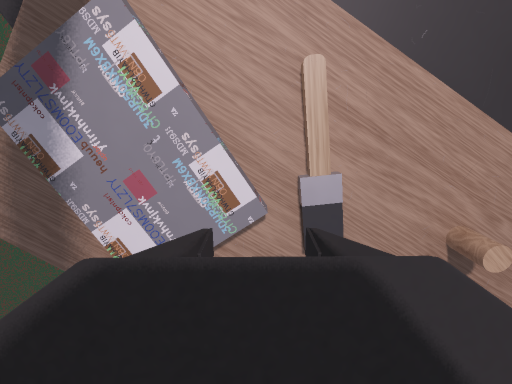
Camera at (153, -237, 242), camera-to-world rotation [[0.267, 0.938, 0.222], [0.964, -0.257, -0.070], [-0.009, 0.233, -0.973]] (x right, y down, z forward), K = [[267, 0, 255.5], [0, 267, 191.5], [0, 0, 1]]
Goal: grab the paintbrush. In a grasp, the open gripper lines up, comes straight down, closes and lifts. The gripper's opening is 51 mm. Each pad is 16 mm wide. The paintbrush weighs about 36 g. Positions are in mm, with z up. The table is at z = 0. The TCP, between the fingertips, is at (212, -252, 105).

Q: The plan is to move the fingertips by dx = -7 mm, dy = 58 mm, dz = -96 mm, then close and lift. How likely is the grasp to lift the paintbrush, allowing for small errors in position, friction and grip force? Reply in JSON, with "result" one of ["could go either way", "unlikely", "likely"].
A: {"result": "likely"}
